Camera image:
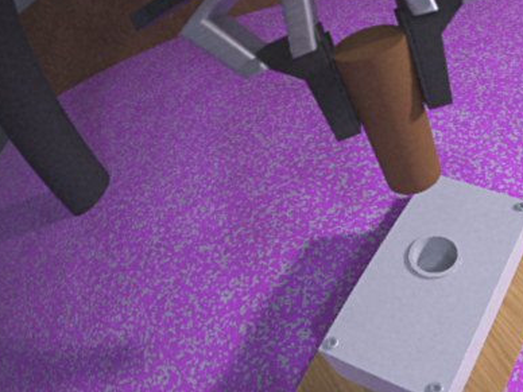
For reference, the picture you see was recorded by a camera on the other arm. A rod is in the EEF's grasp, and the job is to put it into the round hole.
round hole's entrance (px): (435, 254)
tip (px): (413, 173)
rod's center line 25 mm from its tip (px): (396, 125)
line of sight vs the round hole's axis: 35°
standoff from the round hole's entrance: 57 mm
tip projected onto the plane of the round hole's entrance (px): (426, 257)
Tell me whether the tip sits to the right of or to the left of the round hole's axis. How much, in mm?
5 mm left
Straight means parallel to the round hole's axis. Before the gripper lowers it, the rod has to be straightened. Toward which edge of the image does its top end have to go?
Right
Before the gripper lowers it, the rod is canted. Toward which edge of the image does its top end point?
Left
